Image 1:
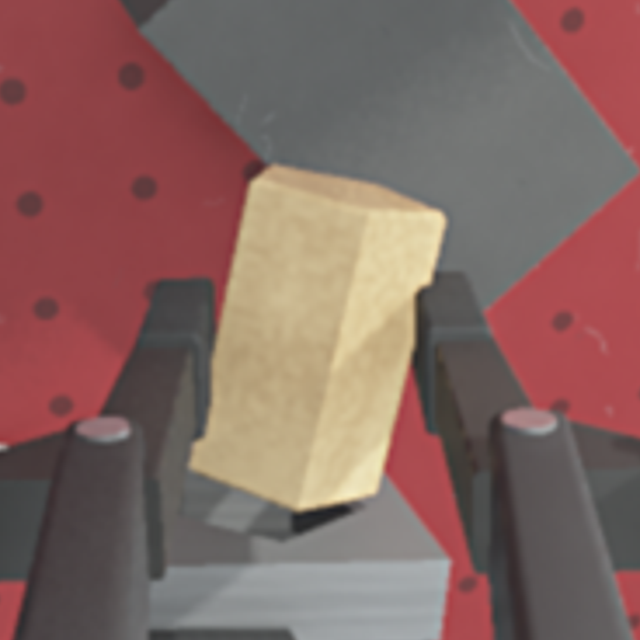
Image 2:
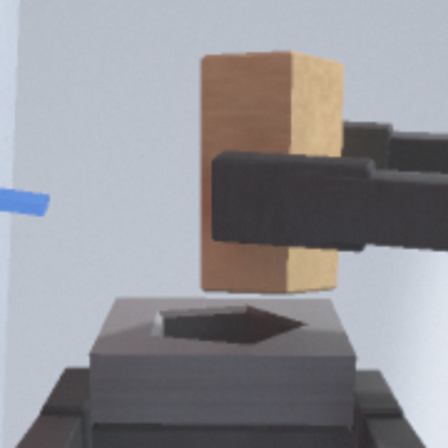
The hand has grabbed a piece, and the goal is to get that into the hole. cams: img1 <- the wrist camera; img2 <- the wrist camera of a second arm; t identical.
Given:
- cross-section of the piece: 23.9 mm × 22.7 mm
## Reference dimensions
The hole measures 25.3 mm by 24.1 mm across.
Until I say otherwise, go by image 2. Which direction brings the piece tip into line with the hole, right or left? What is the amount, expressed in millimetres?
6.6 mm left

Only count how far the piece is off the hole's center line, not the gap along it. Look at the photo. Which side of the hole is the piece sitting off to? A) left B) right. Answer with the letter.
B

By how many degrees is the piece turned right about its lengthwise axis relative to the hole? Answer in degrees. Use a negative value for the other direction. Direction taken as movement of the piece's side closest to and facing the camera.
-2

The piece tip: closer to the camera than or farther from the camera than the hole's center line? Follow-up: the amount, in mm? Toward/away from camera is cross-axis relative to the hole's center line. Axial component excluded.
0.7 mm farther

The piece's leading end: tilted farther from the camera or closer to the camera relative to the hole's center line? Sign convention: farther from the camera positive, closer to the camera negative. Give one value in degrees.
-8
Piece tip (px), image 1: (276, 473)
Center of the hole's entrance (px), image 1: (257, 494)
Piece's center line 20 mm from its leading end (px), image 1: (312, 323)
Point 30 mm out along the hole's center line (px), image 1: (277, 274)
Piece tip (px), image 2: (262, 289)
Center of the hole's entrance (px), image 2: (223, 323)
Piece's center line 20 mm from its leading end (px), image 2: (264, 168)
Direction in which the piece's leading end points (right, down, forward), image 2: [-0.01, 0.98, 0.19]
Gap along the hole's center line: 5.8 mm
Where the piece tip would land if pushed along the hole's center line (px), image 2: (261, 322)
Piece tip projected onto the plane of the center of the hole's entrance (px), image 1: (273, 515)

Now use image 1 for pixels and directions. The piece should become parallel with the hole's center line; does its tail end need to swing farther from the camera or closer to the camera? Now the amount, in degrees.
2 deg closer
